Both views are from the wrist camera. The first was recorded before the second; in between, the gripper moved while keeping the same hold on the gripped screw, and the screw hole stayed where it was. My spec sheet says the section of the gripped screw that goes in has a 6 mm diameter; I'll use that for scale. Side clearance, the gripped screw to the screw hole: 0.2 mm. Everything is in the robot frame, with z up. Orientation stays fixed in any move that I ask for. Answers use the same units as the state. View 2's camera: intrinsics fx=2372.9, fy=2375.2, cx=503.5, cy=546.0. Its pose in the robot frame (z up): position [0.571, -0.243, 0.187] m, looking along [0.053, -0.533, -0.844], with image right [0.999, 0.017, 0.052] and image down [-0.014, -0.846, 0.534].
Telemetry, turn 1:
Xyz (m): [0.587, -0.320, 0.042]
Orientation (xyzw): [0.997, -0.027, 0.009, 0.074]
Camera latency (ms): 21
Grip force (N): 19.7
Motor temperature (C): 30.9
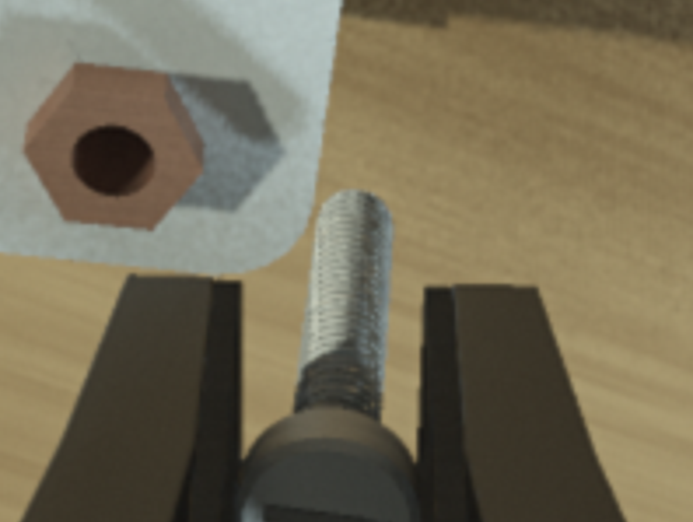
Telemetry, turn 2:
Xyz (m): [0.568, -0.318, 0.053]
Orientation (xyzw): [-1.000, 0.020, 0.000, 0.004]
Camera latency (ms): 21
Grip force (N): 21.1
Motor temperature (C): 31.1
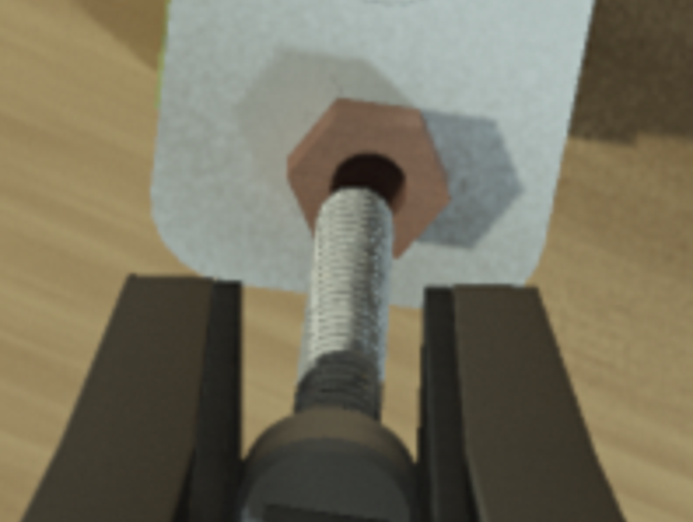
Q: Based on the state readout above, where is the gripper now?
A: [0.568, -0.318, 0.053]

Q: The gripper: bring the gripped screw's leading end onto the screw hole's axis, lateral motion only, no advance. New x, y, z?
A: [0.569, -0.320, 0.053]

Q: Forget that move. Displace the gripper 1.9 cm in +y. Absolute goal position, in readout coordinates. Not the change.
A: [0.568, -0.299, 0.053]

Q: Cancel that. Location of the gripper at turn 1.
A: [0.587, -0.320, 0.042]

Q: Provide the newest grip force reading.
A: 21.1 N
